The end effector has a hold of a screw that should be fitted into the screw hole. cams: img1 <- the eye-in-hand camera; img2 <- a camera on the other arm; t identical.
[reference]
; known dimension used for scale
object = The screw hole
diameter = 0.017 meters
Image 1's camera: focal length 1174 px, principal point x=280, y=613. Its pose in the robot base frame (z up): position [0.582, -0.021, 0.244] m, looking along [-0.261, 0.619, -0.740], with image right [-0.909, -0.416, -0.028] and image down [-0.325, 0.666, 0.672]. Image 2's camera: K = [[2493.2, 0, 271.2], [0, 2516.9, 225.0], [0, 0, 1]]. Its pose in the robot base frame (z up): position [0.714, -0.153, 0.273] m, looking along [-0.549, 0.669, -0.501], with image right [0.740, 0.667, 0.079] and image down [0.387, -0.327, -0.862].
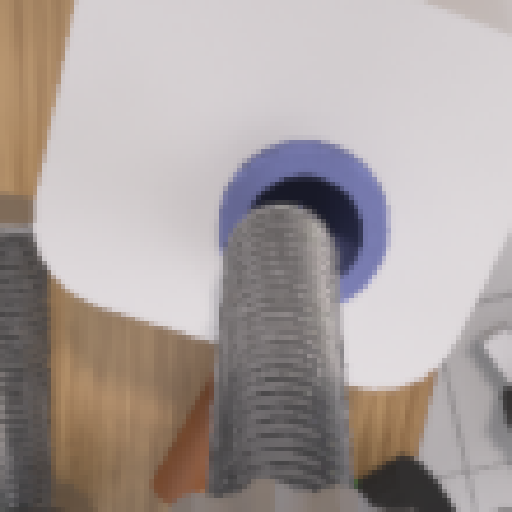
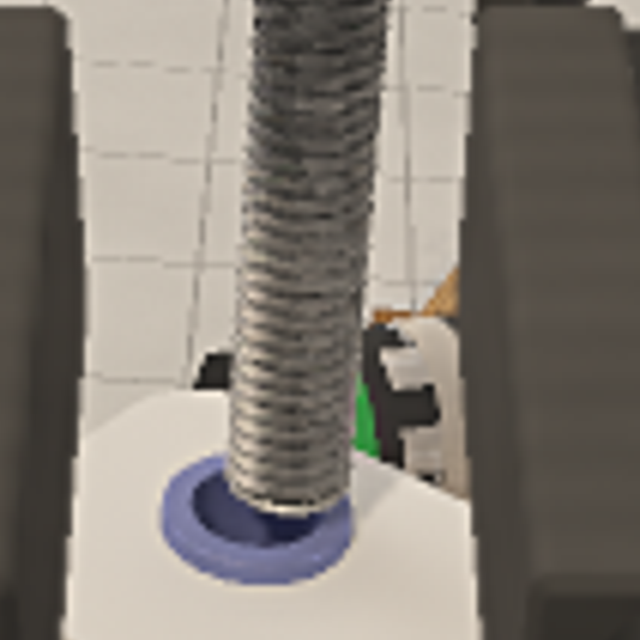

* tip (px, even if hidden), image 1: x=280, y=255
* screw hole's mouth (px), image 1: x=303, y=234
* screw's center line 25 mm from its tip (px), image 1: x=280, y=347
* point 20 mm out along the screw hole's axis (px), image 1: x=301, y=301
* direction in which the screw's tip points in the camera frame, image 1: [0.00, -0.68, 0.73]
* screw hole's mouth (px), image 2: x=257, y=505
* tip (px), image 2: x=287, y=481
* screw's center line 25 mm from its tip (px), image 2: x=299, y=309
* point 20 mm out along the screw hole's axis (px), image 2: x=270, y=372
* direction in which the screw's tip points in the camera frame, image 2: [-0.06, 0.87, 0.48]
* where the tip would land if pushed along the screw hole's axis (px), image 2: x=285, y=505
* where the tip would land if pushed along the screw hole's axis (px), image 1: x=281, y=244
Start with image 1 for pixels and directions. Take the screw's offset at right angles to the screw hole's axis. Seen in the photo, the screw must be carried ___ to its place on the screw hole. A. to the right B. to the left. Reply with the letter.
A
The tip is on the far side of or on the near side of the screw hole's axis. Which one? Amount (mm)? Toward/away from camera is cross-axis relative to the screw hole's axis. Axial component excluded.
1.6 mm to the far side
